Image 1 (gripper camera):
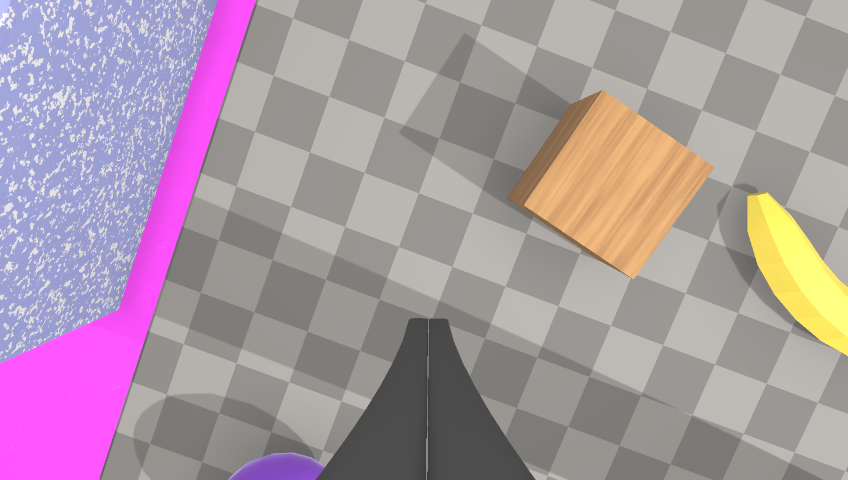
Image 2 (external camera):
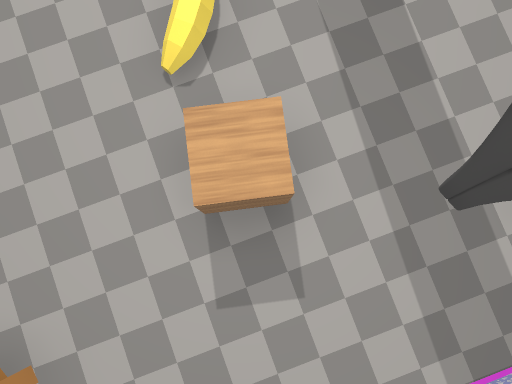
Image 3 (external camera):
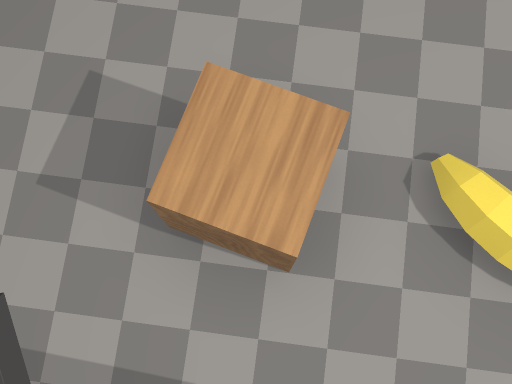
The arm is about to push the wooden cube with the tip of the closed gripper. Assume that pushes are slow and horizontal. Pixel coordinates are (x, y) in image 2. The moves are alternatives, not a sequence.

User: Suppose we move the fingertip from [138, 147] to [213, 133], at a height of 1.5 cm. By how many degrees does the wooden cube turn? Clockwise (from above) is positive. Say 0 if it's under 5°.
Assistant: 48

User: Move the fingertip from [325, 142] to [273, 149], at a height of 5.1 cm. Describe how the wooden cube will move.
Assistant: It slides along with almost no turn.
